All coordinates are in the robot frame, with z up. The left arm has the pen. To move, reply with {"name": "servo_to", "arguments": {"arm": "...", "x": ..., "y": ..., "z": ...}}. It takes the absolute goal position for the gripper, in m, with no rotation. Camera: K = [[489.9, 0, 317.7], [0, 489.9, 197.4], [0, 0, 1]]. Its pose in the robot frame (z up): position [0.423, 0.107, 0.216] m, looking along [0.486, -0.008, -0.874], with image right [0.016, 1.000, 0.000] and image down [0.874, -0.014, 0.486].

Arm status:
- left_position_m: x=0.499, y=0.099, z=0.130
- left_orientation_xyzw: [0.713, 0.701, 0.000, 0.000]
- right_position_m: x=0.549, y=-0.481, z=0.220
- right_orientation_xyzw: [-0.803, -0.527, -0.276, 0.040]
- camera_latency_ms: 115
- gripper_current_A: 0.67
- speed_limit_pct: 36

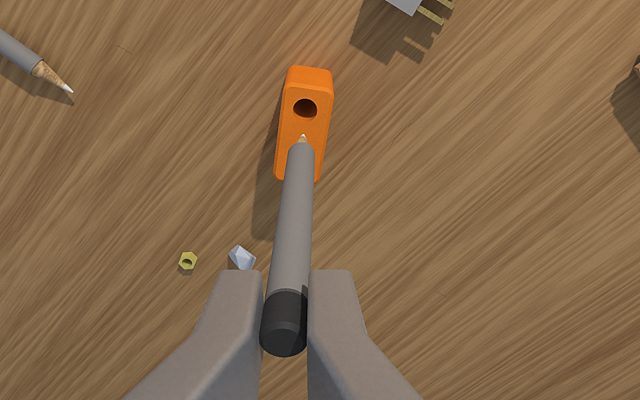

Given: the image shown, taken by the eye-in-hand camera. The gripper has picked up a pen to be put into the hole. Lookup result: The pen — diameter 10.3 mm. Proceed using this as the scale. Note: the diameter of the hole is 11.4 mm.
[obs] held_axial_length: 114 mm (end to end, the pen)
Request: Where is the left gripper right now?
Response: x=0.499, y=0.099, z=0.130

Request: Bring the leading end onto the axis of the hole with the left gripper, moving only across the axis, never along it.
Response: {"name": "servo_to", "arguments": {"arm": "left", "x": 0.499, "y": 0.099, "z": 0.130}}
